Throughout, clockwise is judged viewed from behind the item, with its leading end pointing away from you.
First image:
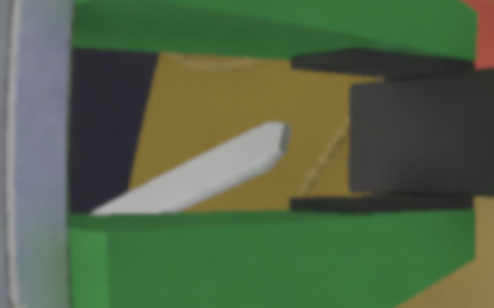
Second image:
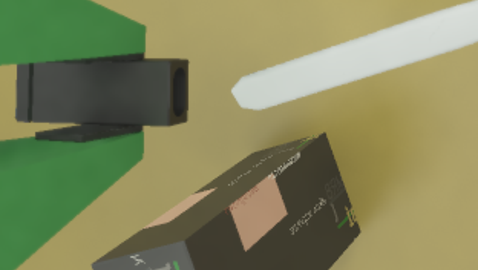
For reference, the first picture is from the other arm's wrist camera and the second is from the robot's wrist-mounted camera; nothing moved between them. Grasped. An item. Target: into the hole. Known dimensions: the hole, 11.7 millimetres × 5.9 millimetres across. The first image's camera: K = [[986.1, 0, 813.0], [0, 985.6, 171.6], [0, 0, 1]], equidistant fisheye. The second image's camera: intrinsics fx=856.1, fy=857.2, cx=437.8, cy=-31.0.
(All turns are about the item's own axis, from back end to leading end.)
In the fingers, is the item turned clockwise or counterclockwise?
Counterclockwise
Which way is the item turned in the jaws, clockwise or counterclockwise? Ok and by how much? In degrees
29 degrees counterclockwise
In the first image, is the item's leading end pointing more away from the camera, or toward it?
Toward
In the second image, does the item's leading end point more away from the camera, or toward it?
Away
